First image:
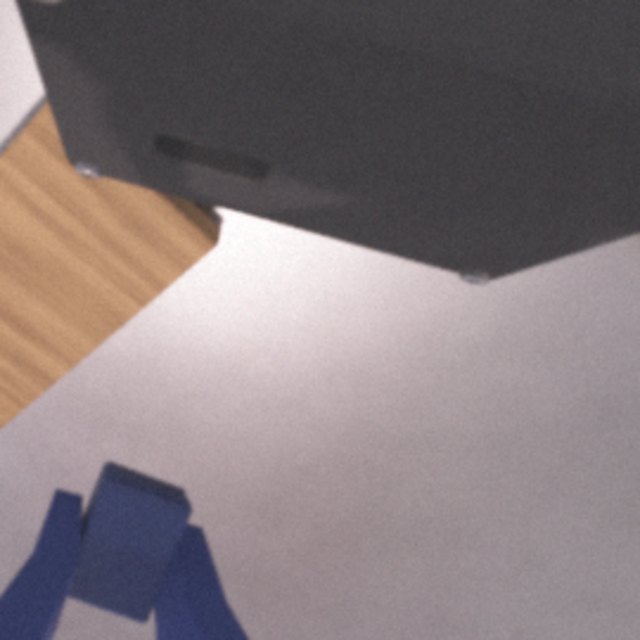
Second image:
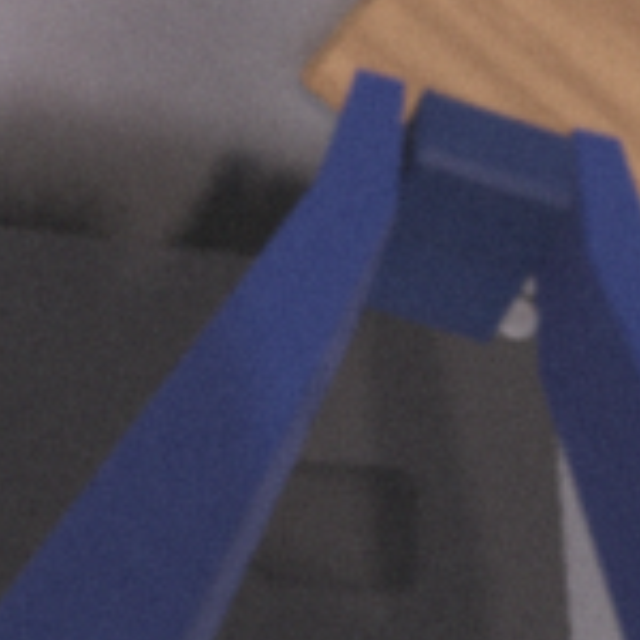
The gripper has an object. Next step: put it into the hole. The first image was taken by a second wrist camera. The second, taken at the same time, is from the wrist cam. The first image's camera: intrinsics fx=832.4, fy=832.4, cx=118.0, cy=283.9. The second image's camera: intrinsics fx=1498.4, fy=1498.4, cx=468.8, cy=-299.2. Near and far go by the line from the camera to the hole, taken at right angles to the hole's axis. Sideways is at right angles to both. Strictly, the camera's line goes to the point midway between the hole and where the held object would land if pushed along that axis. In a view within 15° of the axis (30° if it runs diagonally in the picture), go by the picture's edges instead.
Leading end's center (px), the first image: (149, 481)
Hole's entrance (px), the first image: (209, 161)
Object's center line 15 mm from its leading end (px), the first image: (114, 568)
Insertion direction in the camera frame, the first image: [0.28, -0.95, 0.12]
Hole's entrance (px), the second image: (338, 520)
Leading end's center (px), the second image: (416, 288)
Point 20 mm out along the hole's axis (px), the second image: (381, 446)
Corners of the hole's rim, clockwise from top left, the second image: (259, 452), (420, 466), (421, 590), (250, 578)
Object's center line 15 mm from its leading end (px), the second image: (476, 183)
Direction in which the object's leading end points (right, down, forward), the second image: [-0.37, 0.80, 0.48]
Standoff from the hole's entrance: 52.2 mm
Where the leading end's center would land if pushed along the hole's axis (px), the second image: (299, 511)
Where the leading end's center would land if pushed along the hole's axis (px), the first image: (236, 169)

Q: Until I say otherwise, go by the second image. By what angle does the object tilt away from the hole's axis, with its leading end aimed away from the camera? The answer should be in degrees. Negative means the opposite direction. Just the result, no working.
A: -11

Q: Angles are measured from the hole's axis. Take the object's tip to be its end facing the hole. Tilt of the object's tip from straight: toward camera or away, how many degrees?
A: Toward, 11°

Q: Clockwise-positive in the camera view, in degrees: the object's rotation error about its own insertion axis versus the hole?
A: 8°

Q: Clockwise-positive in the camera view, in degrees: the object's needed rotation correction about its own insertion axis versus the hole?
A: -8°

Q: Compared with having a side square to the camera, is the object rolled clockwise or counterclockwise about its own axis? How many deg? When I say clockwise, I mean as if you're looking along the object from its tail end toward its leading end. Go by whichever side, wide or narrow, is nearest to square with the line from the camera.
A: Counterclockwise, 19 deg
